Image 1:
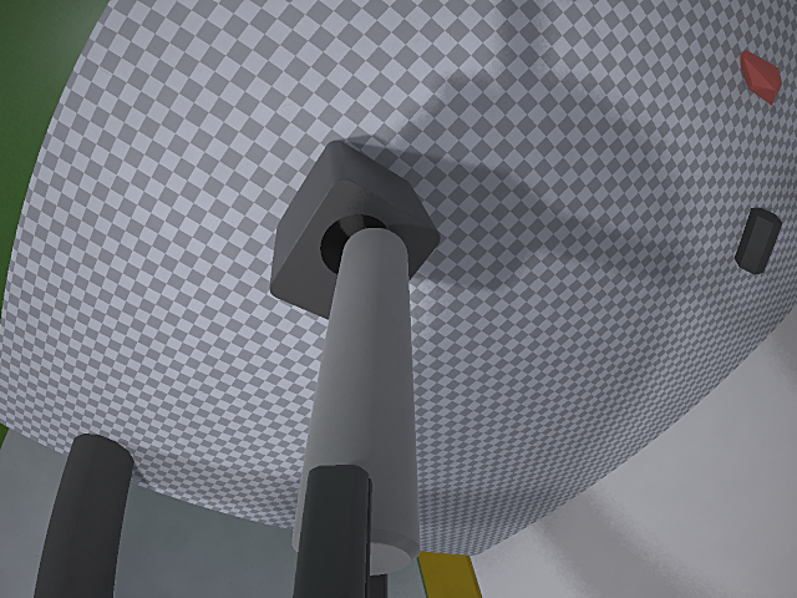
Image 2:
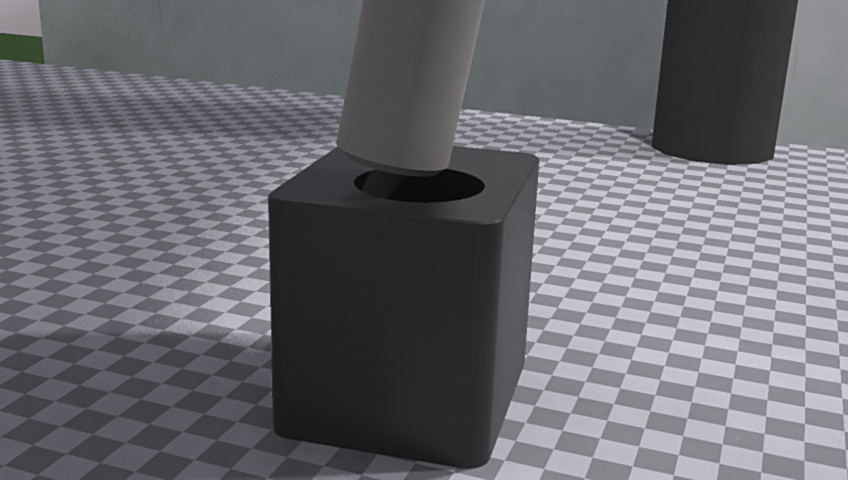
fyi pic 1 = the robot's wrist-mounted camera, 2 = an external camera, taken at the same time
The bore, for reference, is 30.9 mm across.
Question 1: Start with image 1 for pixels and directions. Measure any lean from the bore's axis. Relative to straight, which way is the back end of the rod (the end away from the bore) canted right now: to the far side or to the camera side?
Camera side

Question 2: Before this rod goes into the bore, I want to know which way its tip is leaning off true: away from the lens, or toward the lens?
Away from the lens

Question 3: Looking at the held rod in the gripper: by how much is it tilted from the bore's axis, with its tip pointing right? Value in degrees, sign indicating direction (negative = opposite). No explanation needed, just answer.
10.0

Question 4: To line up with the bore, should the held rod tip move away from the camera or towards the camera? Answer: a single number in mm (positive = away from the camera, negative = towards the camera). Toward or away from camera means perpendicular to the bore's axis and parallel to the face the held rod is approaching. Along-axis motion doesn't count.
-2.1

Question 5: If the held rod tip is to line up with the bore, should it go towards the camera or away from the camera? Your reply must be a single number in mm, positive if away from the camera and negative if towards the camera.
-2.1

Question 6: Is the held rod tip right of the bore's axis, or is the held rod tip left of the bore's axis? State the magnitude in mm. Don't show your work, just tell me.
Right, 6.7 mm
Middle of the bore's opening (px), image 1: [357, 247]
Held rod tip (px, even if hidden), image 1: [375, 254]
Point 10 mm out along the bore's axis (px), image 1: [359, 259]
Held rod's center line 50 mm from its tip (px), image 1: [369, 333]
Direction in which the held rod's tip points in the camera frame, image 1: [-0.02, -0.59, 0.80]
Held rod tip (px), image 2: [390, 162]
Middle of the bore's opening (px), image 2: [419, 183]
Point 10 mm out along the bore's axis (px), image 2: [420, 141]
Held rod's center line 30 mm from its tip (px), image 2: [417, 32]
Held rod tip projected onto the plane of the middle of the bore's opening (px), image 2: [390, 184]
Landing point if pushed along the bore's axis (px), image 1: [373, 248]
